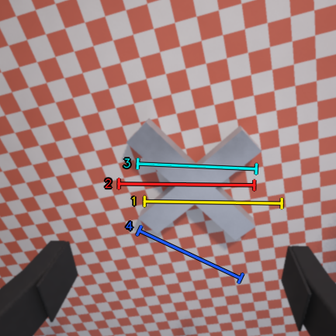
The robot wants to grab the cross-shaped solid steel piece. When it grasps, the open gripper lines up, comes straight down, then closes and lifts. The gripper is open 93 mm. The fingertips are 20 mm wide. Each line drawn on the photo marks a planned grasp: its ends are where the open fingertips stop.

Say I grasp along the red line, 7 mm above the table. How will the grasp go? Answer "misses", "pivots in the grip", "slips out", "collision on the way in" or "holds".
holds
